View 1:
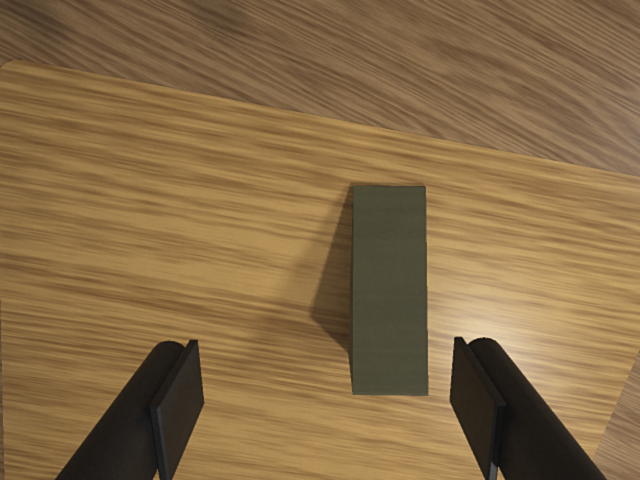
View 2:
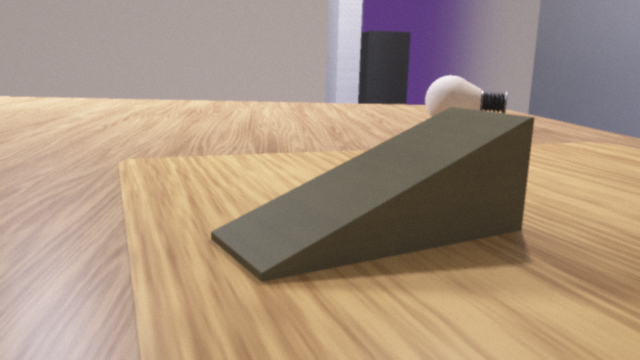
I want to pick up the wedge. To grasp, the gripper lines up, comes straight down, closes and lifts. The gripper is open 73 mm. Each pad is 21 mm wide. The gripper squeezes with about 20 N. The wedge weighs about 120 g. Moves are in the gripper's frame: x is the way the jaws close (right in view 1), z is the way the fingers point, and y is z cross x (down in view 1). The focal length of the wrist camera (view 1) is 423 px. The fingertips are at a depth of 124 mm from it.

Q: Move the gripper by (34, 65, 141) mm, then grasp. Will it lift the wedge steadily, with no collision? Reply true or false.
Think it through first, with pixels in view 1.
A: Open fingertips: (321, 336) and (433, 335)
Their height above the table: 12 mm
Way in: clear.
The fingers overlap it by 32 mm from their tips.
Width at the pads: 45 mm
Once gripped, the pads press on it head-on.
Weight: about 120 g
Center of mass: (386, 308), 22 mm horizontally from the middle of where it's gripped
The pads can hold that.
Answer: true

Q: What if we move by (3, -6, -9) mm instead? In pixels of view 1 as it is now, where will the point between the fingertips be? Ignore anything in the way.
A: (339, 369)

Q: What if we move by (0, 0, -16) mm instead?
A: (326, 405)

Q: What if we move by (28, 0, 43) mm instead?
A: (396, 307)

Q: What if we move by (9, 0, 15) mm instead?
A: (352, 344)
